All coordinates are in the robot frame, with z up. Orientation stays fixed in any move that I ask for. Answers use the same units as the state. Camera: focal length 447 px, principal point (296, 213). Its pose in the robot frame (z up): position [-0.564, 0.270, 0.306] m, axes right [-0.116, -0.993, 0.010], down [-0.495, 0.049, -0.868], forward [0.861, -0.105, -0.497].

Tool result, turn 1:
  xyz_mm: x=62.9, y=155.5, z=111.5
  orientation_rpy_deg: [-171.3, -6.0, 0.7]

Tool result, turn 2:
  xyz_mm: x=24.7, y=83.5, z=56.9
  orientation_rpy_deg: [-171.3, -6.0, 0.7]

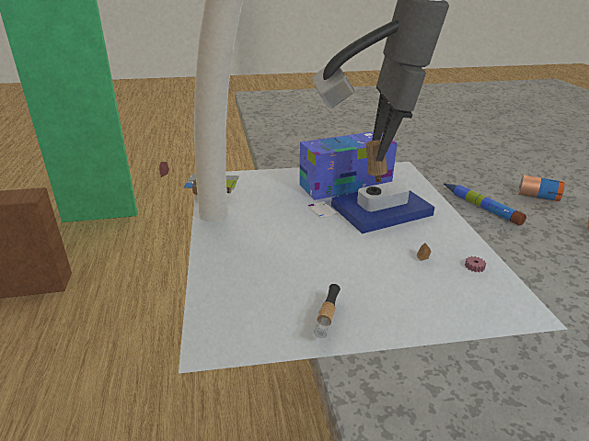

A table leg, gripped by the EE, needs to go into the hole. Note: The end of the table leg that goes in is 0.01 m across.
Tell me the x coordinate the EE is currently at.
24.7
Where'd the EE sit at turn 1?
x=62.9, y=155.5, z=111.5
